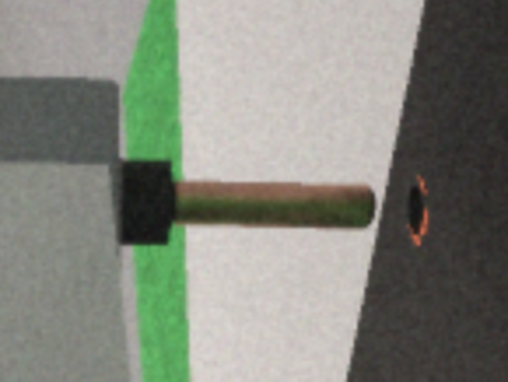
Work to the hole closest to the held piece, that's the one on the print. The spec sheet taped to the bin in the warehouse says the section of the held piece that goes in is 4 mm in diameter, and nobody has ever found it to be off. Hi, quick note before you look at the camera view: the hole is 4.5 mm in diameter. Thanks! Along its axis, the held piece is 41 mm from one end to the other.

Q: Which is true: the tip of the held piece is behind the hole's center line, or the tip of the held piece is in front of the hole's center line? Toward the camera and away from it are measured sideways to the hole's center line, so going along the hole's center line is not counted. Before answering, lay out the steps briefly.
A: Tip at (372, 207), hole at (415, 209)
Gap along the axis ≈ 4.9 mm
Pushed straight in, it lands at (426, 204)
Its miss has a component of 11.1 px toward the viewer
Scale that way ≈ 3.61 px/mm
Offset = 11.1 / 3.61 = 3.1 mm
Answer: In front
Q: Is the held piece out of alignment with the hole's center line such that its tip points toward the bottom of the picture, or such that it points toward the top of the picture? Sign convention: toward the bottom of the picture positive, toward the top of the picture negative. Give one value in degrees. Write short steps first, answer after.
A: Tip at (372, 207)
20 mm back along its center line: (146, 202)
If it were straight, that would be at (147, 218)
The difference has a component of 16.1 px toward the top of the picture
At about 11.3 px/mm, that's 16.1 / 11.3 = 1.4 mm
Its back end leans asin(1.4 / 20) = 4° that way, so its tip points toward the bottom of the picture
Answer: +4
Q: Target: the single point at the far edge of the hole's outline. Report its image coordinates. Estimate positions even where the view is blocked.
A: (408, 210)
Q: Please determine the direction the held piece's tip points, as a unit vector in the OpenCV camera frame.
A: [1.00, 0.03, -0.04]
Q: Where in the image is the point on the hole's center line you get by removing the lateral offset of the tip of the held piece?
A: (362, 212)
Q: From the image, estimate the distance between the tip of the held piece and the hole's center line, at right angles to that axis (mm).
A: 3.1 mm
